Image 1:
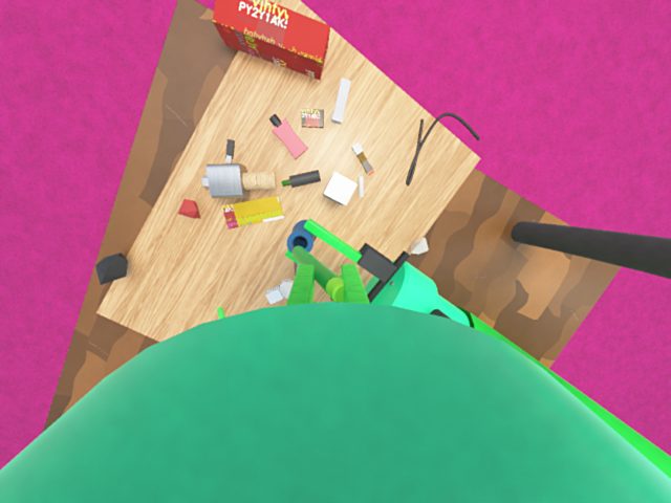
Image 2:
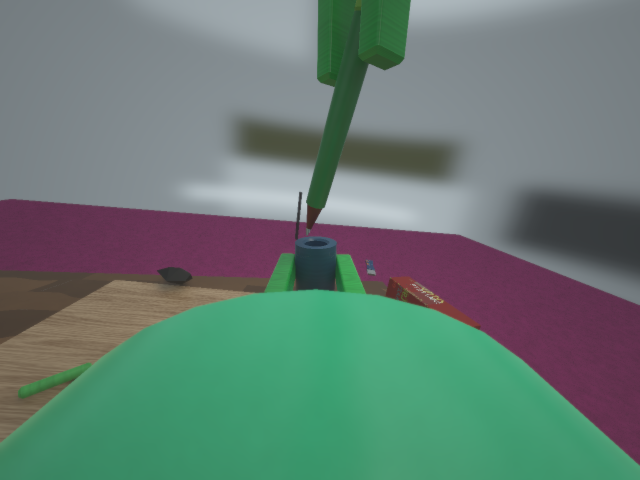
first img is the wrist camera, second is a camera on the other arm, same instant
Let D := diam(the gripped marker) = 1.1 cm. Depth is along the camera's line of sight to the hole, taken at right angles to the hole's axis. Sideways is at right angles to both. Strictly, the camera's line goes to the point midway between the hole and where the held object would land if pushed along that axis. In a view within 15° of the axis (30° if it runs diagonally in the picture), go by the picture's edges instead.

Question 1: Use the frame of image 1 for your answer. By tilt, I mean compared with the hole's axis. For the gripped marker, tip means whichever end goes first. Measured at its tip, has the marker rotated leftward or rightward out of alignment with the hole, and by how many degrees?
Leftward, 18°
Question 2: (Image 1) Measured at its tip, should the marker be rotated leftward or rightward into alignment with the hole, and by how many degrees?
Rightward, 18°
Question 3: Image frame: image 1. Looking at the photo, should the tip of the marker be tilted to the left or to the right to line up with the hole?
To the right.
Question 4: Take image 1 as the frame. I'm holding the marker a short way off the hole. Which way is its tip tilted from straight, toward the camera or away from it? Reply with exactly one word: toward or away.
away
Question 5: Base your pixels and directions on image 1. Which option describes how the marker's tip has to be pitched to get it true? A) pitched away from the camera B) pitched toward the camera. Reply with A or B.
B
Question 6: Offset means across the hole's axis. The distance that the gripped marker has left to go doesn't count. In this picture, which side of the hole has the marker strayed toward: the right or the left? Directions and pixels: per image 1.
It has strayed toward the left.
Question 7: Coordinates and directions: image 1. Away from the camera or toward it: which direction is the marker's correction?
Toward the camera.
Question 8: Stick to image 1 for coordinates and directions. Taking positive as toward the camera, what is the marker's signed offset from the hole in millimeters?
-4.8 mm
